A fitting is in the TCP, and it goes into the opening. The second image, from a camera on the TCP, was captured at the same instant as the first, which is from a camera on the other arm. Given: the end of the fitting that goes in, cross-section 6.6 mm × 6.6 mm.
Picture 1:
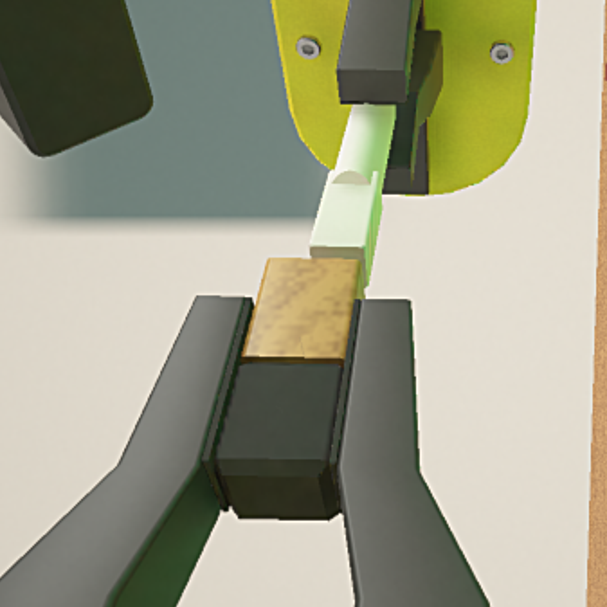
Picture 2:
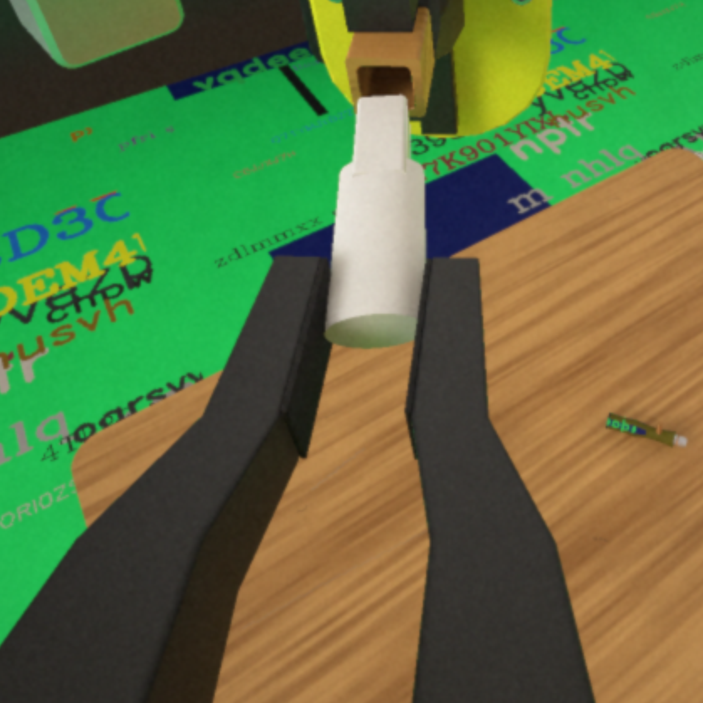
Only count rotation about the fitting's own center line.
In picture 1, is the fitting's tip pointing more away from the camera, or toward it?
toward
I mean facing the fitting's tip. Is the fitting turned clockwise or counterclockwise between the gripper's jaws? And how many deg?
0°
